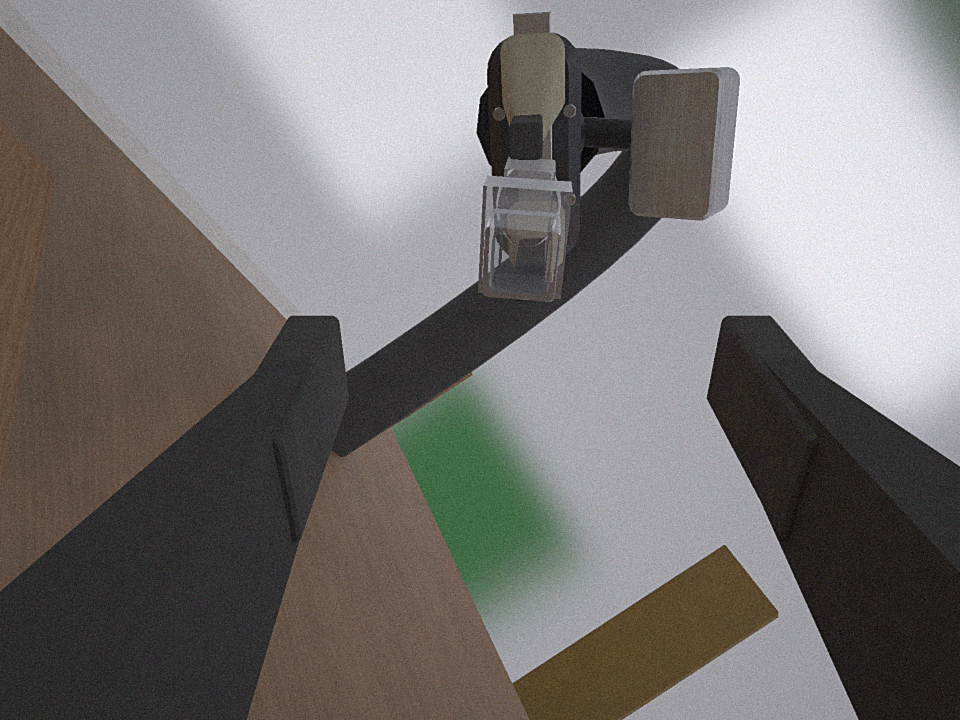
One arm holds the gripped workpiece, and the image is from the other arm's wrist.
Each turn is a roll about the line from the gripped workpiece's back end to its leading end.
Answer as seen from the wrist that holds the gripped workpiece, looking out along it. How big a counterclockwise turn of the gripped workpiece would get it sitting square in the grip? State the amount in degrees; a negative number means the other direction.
-6
